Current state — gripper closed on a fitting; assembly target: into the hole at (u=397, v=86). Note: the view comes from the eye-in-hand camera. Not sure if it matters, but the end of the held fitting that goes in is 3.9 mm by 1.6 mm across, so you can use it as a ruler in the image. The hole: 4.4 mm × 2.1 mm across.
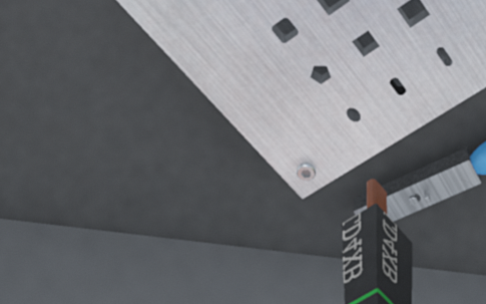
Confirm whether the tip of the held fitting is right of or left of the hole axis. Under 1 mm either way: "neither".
Left
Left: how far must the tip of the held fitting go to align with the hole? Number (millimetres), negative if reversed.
-5
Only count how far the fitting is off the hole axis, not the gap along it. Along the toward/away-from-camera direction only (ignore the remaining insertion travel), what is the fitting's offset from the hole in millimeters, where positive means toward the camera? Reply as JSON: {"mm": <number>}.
{"mm": 7}
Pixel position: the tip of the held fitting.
(376, 188)
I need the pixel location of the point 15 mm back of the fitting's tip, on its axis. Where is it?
(377, 247)
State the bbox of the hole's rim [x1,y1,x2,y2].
[389, 77, 406, 95]
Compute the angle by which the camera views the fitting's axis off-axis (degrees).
34
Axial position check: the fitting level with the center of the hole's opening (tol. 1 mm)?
No
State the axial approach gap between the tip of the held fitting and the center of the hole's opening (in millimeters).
47
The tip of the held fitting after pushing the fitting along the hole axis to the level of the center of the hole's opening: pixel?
(373, 56)
